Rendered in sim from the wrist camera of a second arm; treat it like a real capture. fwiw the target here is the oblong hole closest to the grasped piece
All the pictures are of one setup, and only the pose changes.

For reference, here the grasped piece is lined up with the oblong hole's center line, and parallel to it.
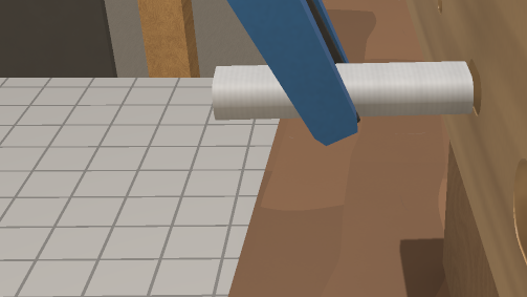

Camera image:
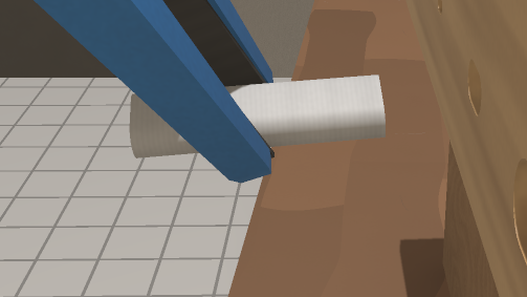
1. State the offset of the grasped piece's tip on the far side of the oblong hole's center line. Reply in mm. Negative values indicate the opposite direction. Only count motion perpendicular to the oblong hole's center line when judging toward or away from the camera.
3.3
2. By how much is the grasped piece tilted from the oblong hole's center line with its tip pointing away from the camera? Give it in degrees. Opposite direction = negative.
1
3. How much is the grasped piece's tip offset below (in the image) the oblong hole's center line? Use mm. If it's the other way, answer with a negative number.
2.1
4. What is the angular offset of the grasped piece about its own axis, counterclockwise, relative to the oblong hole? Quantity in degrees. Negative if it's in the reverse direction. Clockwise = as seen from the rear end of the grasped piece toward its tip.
-24
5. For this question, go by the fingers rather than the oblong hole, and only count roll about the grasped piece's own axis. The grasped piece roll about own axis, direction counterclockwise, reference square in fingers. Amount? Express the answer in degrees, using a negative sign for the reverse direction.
-3
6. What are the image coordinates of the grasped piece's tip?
(381, 105)

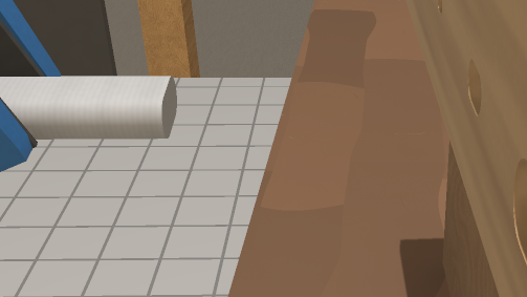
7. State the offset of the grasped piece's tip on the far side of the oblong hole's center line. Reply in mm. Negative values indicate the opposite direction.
-8.6
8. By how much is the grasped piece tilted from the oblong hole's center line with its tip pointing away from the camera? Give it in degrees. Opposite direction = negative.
-2
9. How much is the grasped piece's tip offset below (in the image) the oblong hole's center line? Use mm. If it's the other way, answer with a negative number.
1.5
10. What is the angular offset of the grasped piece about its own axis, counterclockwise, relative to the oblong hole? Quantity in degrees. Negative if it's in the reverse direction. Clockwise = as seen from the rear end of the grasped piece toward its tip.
-6
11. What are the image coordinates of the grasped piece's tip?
(169, 106)

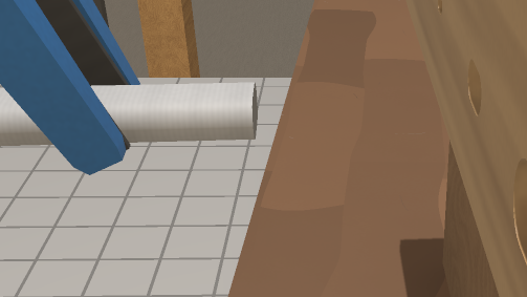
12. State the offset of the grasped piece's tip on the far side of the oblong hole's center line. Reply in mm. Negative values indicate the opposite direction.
-5.7
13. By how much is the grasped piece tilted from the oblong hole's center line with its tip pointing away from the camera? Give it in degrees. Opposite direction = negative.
0
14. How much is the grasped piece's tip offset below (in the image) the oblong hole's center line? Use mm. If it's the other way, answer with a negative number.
2.2
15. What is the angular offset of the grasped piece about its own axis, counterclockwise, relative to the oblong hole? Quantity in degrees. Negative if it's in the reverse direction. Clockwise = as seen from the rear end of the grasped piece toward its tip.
0
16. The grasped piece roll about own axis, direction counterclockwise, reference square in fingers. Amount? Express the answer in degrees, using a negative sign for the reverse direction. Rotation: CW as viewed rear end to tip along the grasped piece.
0
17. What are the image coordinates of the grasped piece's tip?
(255, 110)

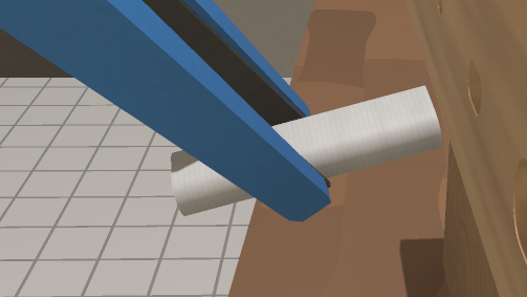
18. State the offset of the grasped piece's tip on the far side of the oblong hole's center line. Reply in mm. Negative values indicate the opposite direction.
-6.6
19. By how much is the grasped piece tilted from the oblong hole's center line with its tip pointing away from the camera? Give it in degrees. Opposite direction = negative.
-2
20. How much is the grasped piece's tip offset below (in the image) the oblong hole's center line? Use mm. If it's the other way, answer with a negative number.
3.4
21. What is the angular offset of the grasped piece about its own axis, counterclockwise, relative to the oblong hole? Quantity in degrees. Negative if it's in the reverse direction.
-13
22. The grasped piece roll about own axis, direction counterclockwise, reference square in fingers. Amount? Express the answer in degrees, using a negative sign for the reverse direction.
0
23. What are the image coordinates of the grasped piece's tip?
(433, 115)

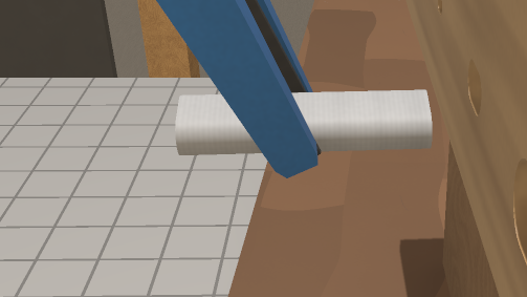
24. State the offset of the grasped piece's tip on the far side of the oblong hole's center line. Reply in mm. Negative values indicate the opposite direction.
1.7
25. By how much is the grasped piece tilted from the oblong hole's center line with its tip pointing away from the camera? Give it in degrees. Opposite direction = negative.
0
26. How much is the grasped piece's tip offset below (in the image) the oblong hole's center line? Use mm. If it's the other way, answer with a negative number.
3.9
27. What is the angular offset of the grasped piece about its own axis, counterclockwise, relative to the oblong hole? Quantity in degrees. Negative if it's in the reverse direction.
-12
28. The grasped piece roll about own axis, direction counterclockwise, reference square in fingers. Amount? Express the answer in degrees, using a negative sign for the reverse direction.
-12
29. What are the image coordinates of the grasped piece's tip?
(427, 118)

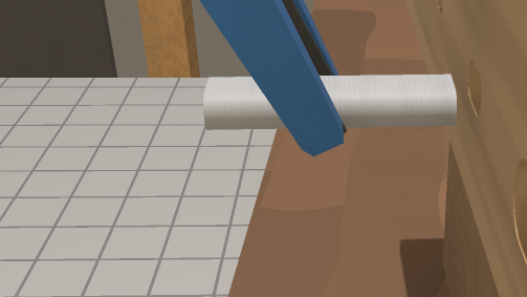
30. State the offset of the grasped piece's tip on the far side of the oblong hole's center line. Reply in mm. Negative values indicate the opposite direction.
3.0
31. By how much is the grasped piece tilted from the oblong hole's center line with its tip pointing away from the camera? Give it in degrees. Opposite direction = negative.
-1
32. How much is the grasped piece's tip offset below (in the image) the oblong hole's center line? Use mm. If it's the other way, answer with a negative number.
1.6
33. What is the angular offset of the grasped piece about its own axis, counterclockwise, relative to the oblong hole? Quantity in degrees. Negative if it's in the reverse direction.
0
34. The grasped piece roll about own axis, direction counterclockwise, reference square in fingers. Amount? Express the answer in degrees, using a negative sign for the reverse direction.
0
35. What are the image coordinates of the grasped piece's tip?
(452, 99)

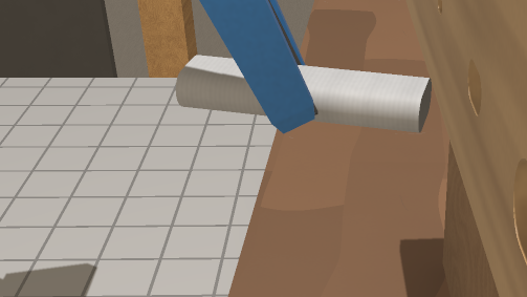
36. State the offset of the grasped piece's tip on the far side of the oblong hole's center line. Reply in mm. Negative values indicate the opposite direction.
-1.0
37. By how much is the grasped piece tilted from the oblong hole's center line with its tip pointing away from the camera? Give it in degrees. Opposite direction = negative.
-16
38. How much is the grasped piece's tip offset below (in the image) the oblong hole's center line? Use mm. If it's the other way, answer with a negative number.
2.1
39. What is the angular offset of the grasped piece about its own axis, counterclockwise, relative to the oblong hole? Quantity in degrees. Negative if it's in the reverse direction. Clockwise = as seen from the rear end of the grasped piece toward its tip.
-4
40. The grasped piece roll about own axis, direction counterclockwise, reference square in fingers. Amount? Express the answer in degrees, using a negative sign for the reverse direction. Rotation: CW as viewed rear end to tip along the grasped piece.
-19
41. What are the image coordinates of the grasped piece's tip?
(425, 105)
